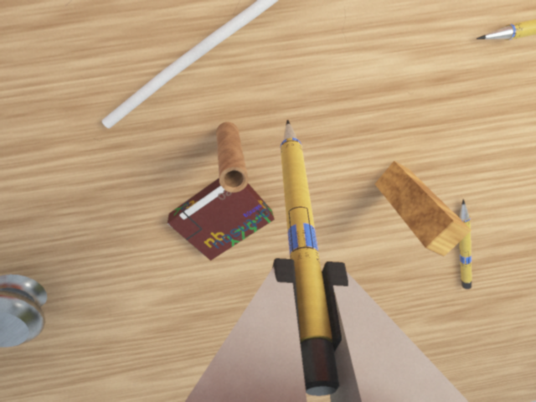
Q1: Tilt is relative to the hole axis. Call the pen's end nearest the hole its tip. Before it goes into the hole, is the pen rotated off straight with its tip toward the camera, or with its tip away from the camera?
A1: It's rotated with its tip toward the camera.
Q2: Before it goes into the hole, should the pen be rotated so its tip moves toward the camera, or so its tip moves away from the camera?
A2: It should be rotated so its tip moves away from the camera.
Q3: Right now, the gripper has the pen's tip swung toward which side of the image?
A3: Right
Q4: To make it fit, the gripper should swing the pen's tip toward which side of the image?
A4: Left
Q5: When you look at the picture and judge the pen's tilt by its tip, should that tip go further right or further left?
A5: The tip should go further left.
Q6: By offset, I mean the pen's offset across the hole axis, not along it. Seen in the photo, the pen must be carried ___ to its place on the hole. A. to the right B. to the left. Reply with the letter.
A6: B
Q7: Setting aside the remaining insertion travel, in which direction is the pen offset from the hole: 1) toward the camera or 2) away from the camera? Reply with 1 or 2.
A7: 1
